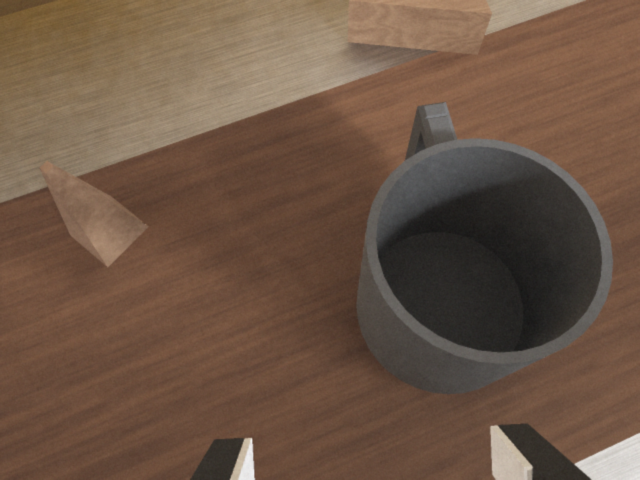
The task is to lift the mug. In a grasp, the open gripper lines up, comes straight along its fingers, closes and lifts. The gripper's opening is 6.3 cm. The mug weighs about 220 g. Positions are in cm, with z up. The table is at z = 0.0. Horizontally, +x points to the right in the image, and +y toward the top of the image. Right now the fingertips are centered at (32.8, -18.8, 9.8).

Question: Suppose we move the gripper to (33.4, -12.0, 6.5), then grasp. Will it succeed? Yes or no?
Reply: Yes

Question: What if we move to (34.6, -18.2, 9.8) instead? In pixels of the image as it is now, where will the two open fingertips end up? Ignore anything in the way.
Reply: (323, 434) and (557, 422)

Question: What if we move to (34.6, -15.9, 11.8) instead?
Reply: (319, 335) and (569, 322)

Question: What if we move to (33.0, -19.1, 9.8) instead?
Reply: (263, 473) and (502, 461)

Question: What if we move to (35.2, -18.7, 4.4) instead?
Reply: (341, 457) and (516, 449)

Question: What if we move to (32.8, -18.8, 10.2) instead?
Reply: (251, 461) and (494, 449)

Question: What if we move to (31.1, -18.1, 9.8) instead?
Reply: (194, 430) and (425, 418)
